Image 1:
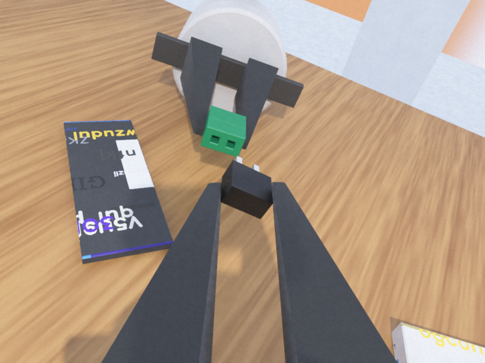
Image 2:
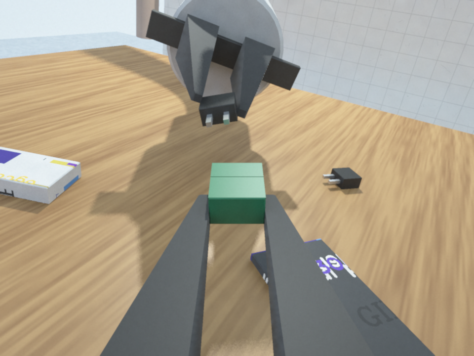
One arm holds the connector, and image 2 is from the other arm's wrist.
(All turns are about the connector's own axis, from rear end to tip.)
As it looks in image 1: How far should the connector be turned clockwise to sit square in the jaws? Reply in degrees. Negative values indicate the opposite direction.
-30
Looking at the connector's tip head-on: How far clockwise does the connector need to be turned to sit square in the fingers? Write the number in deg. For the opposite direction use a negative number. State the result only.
30
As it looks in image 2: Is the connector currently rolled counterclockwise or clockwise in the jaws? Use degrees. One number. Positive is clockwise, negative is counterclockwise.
-30
